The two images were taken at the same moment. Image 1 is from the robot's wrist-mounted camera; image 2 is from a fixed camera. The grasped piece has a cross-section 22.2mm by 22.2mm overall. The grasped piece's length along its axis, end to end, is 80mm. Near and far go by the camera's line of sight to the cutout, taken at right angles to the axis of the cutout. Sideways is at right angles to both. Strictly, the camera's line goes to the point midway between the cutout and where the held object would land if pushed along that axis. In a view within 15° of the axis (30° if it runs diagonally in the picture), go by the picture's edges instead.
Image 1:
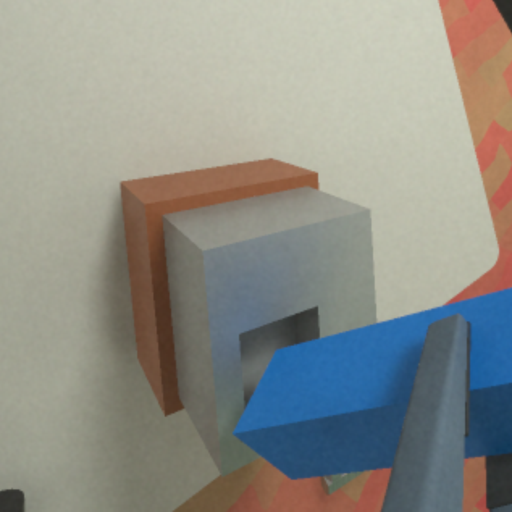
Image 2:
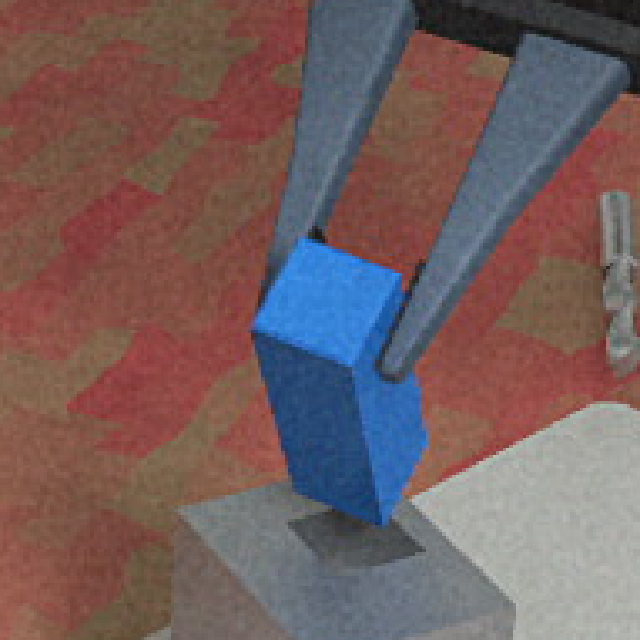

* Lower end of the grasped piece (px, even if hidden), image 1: (281, 413)
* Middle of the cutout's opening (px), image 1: (283, 357)
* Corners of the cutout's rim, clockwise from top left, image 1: (238, 334), (317, 305), (322, 377), (245, 413)
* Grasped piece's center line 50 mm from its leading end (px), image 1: (433, 383)
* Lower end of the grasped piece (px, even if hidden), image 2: (360, 469)
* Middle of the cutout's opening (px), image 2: (355, 536)
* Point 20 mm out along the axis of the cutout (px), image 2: (362, 461)
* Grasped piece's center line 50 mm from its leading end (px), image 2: (338, 367)
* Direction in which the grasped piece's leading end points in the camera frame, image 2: [0.12, 0.38, 0.92]
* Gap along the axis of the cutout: 11.0 mm
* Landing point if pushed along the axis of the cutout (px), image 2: (356, 510)
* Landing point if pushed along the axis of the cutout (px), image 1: (265, 394)

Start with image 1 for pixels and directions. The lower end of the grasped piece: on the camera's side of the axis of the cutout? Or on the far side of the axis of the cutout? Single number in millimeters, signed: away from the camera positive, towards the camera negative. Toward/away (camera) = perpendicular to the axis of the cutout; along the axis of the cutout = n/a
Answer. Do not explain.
4.8

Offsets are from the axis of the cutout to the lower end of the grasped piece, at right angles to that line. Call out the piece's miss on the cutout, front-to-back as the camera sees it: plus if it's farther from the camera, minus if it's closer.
+4.8 mm

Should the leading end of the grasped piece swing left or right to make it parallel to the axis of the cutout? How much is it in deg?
Right, 32°

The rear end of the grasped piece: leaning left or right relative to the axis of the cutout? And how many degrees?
Right, 32°

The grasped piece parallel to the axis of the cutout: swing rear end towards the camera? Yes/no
No

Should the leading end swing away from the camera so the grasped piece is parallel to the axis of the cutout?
No

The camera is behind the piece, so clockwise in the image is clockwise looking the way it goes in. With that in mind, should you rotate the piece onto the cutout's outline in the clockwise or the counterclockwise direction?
Rotate it in the clockwise direction.
